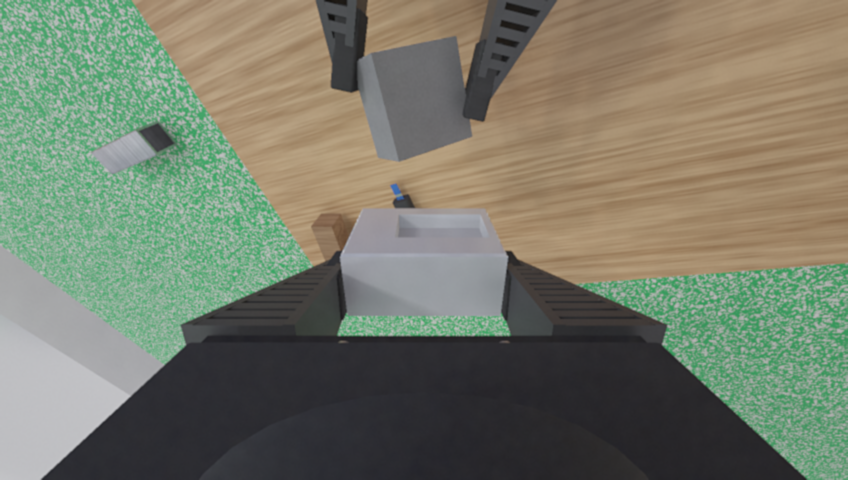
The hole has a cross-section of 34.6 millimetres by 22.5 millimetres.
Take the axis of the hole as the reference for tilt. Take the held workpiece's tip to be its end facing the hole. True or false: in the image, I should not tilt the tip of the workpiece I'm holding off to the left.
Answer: False

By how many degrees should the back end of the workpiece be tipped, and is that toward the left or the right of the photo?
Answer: 13°, toward the right.

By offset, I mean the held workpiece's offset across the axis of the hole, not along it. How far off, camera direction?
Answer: 12.7 mm too far from the camera.

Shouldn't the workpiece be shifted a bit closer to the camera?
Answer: Yes

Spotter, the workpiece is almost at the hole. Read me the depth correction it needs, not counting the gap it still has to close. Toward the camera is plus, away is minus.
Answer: +12.7 mm

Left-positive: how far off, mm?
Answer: 6.8 mm

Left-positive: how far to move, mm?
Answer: -6.8 mm
